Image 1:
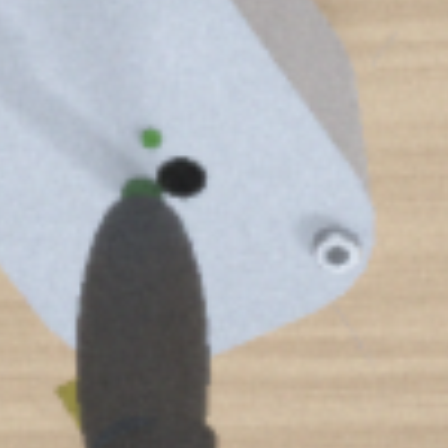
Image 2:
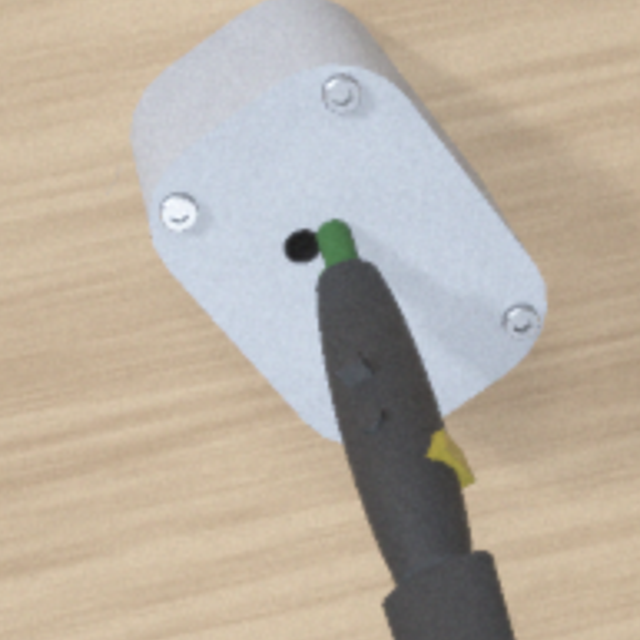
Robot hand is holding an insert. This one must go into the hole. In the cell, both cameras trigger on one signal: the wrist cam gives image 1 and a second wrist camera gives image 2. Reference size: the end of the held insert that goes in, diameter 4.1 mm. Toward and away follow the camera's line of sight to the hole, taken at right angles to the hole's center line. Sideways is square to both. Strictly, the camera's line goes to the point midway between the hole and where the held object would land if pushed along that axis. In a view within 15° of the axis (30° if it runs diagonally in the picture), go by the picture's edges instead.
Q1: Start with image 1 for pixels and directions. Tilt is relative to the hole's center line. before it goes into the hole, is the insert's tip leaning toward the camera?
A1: no

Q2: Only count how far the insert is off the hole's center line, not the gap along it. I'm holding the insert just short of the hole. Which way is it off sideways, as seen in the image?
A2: Left.

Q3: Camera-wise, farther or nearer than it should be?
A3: Farther

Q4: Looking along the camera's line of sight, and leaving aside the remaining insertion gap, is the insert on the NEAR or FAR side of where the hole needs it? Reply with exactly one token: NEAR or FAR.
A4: FAR
